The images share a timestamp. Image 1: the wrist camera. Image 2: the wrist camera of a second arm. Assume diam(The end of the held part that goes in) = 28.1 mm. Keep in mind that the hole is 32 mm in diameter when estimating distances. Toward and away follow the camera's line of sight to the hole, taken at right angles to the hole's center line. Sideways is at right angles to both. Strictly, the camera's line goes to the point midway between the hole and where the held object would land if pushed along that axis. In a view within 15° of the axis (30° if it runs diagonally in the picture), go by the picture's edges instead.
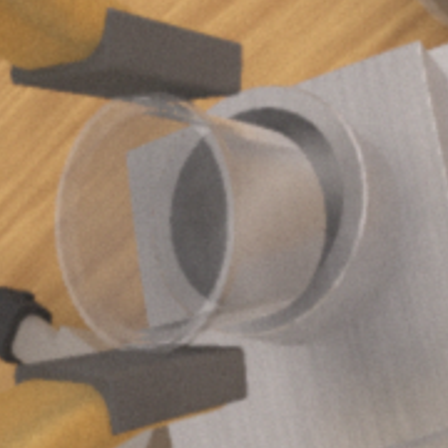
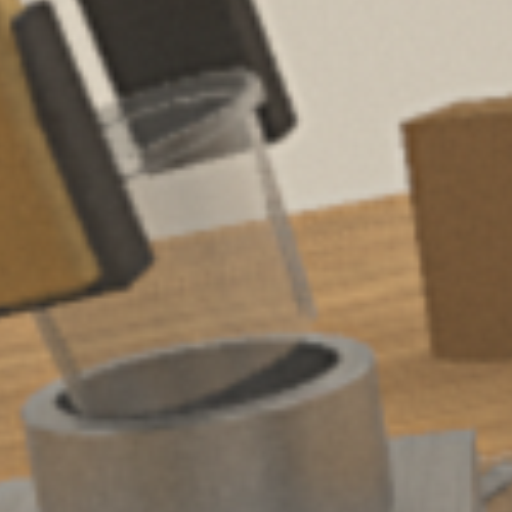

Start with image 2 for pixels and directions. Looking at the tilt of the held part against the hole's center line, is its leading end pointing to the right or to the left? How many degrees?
12.2° right

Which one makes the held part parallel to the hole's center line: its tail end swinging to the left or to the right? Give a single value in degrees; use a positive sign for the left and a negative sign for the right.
-12.2

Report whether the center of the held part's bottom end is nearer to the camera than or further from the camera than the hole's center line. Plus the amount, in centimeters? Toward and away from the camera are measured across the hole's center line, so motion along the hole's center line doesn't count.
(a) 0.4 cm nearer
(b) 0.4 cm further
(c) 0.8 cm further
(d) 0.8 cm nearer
a

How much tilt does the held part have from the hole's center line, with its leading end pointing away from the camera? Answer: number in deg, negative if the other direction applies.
6.6

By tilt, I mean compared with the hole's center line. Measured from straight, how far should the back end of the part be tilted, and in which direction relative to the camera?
6.6°, away from the camera

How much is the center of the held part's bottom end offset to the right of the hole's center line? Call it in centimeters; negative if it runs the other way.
0.0
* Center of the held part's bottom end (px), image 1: (250, 222)
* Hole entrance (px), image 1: (252, 207)
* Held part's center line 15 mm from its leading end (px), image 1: (188, 222)
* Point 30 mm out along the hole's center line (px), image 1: (149, 155)
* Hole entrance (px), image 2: (197, 377)
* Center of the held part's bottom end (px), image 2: (195, 353)
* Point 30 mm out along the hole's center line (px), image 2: (154, 109)
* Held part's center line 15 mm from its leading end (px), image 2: (144, 228)
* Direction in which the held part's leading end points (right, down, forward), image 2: [0.34, 0.90, 0.27]
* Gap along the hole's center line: 0.4 cm
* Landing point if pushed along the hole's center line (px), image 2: (200, 384)
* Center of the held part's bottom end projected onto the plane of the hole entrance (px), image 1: (260, 227)

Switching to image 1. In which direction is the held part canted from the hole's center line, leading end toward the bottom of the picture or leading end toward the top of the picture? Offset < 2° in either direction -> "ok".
Up

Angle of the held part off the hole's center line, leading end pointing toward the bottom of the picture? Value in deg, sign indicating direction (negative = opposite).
-13.5

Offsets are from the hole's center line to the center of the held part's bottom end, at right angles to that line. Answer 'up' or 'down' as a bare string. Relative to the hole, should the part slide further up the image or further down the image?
up
